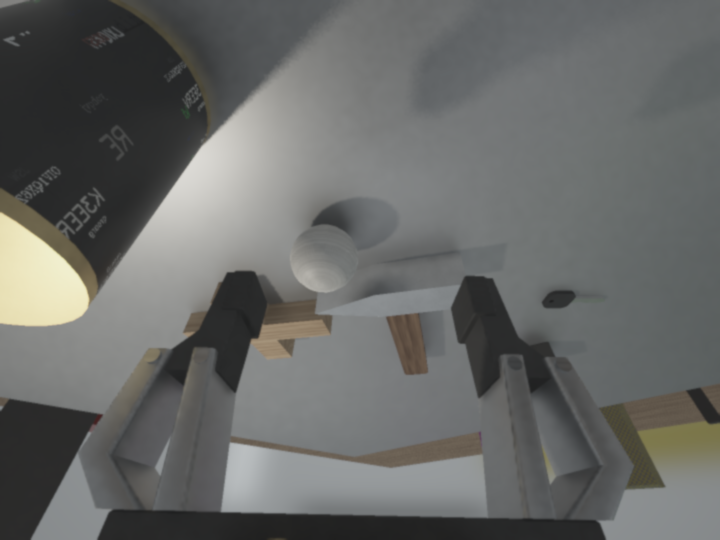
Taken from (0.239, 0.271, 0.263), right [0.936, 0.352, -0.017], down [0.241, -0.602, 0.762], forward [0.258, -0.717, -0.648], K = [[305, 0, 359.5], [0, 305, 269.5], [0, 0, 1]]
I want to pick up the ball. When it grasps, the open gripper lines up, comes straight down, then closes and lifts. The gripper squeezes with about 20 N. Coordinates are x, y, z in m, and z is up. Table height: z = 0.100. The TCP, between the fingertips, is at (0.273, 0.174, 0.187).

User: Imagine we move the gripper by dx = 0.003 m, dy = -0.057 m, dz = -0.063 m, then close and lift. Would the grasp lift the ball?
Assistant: Yes.

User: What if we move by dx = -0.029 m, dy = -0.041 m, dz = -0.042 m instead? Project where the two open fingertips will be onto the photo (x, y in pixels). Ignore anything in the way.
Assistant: (219, 258) and (359, 261)

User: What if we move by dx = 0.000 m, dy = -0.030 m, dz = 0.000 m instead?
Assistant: (254, 322) and (420, 326)

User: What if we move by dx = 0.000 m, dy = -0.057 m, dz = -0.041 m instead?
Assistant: (265, 287) and (392, 290)

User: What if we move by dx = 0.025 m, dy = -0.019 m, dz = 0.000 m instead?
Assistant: (311, 321) and (478, 325)
